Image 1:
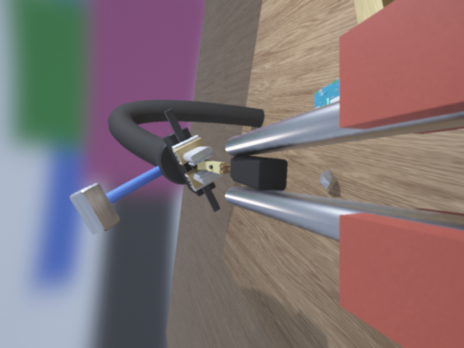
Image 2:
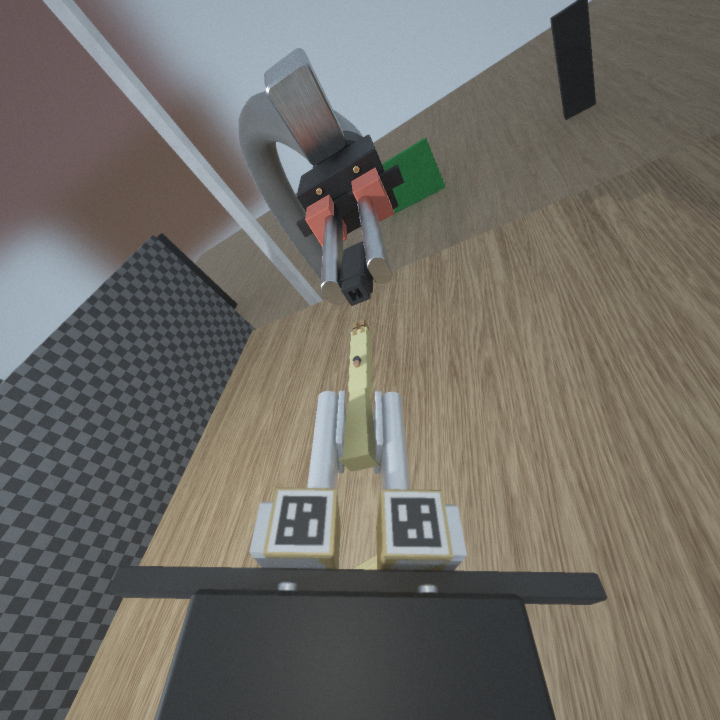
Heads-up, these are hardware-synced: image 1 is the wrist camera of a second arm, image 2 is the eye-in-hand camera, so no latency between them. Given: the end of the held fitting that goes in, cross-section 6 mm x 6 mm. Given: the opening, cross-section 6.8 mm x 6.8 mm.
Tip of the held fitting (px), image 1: (226, 169)
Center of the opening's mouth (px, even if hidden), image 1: (239, 167)
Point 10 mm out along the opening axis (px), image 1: (233, 166)
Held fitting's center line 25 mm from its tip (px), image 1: (216, 167)
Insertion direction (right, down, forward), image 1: [0.35, 0.10, -0.93]
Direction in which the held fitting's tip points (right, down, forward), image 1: [0.35, 0.08, -0.93]
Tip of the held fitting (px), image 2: (361, 324)
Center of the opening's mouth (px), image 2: (355, 294)
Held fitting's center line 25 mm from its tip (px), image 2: (360, 361)
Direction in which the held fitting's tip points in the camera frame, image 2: [0.01, -0.72, 0.69]
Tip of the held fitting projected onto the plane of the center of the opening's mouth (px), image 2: (362, 293)
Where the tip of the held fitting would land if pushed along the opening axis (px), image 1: (240, 173)
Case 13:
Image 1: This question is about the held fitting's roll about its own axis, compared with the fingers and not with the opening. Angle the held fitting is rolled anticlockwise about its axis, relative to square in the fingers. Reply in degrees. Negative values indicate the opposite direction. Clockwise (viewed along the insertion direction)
26
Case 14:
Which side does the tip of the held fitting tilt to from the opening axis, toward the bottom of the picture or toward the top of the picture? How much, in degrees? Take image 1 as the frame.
Up, 1°
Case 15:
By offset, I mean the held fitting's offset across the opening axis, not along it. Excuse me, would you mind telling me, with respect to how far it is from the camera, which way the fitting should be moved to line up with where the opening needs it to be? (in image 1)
Nearer the camera
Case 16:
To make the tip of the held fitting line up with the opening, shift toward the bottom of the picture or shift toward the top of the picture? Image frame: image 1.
Up
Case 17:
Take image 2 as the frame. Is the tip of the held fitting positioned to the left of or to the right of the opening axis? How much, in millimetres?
Right, 3.8 mm
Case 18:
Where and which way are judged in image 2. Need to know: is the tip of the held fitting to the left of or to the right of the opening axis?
Right
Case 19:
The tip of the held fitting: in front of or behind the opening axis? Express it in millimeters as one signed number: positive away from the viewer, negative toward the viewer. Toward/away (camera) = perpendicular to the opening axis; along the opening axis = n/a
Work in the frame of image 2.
-1.1
